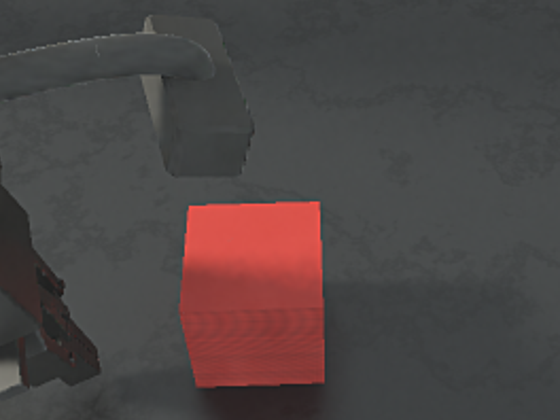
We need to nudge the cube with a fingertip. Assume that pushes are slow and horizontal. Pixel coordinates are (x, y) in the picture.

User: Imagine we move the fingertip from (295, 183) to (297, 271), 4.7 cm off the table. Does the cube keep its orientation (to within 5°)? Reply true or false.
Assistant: false

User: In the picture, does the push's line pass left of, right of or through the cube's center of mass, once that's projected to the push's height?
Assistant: Right of it

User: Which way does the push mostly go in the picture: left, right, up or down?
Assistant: down
